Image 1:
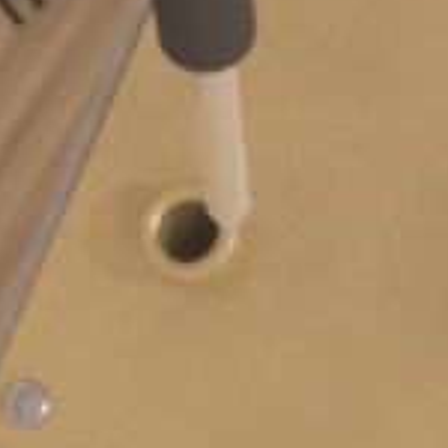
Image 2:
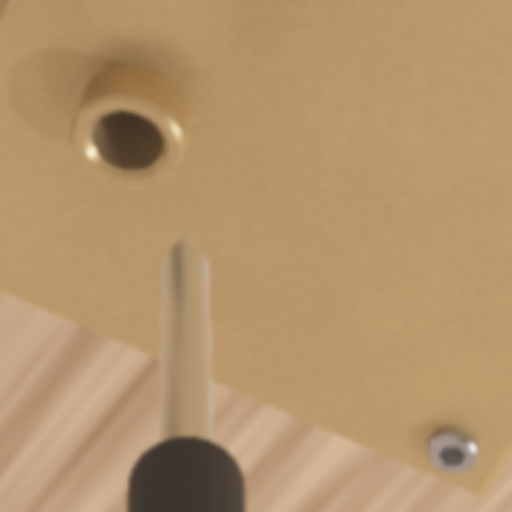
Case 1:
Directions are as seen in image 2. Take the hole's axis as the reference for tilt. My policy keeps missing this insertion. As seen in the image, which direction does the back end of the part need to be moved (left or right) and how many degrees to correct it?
Left, 7 degrees

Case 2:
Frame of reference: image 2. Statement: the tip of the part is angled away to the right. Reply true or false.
false

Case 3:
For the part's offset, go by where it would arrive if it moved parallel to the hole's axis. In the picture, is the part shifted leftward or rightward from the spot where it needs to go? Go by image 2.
It's shifted rightward.

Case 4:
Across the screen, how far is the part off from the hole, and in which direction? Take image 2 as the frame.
7 mm to the right

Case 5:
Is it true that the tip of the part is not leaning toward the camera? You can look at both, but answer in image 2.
Yes

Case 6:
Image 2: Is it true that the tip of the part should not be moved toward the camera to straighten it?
No
